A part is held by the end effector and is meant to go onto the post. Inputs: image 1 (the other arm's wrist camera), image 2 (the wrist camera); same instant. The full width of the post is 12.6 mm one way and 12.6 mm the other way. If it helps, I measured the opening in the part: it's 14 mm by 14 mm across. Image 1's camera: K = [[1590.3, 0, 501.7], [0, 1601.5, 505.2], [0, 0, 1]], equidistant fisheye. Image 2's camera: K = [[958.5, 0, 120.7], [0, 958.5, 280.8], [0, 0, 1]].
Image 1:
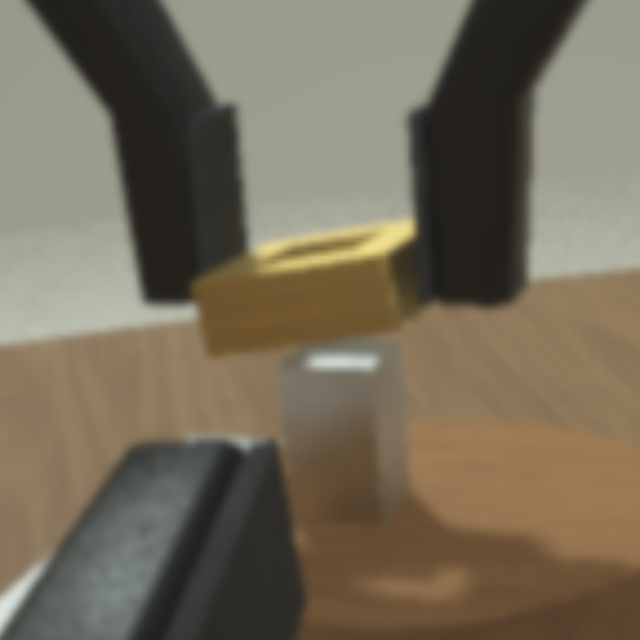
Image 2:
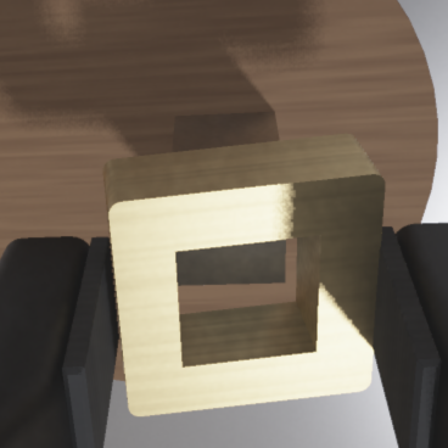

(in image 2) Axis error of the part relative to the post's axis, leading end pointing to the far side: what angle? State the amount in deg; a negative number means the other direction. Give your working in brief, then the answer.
Leading end at (232, 254)
10 mm back along its center line: (249, 306)
If it were straight, that would be at (234, 304)
The difference has a component of 3.4 px to the far side
At about 8.56 px/mm, that's 3.4 / 8.56 = 0.4 mm
Its rear end leans asin(0.4 / 10) = 2° that way, so its leading end points to the near side
Final answer: -2

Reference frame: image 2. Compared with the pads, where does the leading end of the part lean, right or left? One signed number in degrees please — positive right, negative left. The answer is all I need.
-9

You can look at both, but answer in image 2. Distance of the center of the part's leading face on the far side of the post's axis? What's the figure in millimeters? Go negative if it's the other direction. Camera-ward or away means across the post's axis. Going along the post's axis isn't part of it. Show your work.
Image 2: leading end at (232, 254), post at (228, 236)
Image 1: leading end at (335, 320), post at (339, 352)
Let g be the gap along the axis, d the offset away from image 2's camera, and s the offset to the right in image 2
s ≈ 0.3 mm
In image 2 it looks 2.0 mm out along the axis: 0.47 g + 0.88 d = 2.0
In image 1 it looks 4.0 mm out along the axis: 0.96 g + 0.26 d + 0.09 s = 4.0
Solving: g = 4.1 mm, d = 0.1 mm
Final answer: 0.1

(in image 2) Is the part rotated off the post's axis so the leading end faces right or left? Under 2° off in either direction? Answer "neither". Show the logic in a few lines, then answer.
Leading end at (232, 254)
10 mm back along its center line: (249, 306)
If it were straight, that would be at (234, 304)
The difference has a component of 15.3 px right
At about 10.23 px/mm, that's 15.3 / 10.23 = 1.5 mm
Its rear end leans asin(1.5 / 10) = 9° that way, so its leading end points left
Final answer: left
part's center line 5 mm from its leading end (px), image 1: (327, 282)
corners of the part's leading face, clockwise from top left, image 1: (204, 360), (279, 311), (457, 285), (401, 331)
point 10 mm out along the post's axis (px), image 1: (333, 276)
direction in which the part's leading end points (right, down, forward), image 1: [0.18, 0.94, 0.30]
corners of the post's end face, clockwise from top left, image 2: (169, 187), (286, 182), (285, 282), (175, 285)
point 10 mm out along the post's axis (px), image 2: (230, 282)
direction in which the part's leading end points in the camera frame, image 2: [-0.08, -0.54, 0.84]
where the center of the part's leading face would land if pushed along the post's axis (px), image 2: (231, 236)
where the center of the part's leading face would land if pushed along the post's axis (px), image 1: (337, 352)

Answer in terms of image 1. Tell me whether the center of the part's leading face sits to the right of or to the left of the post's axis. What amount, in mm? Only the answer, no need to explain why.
0.3 mm left
